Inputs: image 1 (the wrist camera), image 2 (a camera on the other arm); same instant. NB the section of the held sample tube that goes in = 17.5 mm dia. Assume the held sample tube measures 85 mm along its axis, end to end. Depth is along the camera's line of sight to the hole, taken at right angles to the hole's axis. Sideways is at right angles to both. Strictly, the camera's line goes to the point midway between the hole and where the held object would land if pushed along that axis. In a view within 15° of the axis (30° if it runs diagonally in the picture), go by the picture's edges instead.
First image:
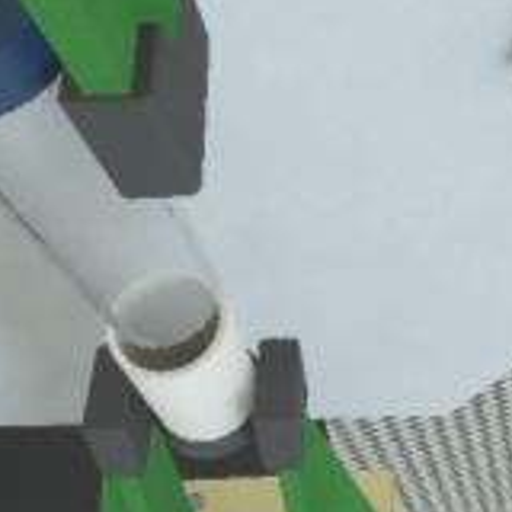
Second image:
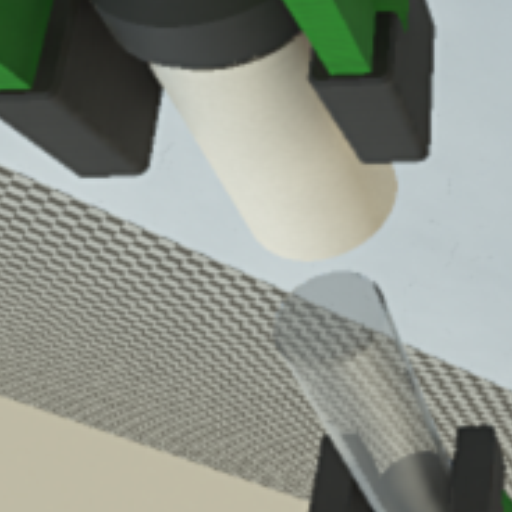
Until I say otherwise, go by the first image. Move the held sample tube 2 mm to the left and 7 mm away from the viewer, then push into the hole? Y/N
No. Tilt the held sample tube's back end 3 deg to the right and 3 deg away from the viewer, pivoting on its tip. Then make that move, and guide it straight in.

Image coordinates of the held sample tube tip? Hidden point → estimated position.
(162, 292)

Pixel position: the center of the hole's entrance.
(167, 321)

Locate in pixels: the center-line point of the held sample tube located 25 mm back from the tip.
(119, 233)

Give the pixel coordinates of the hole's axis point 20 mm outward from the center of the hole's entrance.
(141, 276)

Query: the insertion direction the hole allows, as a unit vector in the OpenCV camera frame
[-0.04, 0.51, 0.86]

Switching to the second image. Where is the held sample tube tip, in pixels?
(328, 314)

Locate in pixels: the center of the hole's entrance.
(322, 196)

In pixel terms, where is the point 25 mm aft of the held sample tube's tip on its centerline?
(364, 388)

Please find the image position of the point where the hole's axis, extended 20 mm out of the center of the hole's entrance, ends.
(356, 266)

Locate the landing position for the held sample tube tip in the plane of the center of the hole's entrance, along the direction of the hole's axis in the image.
(280, 230)

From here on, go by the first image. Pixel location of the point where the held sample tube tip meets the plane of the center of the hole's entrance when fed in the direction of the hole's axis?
(194, 349)

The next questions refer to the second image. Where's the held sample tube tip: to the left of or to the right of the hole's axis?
Left

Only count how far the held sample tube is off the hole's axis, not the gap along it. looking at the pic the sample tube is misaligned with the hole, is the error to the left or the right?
to the left
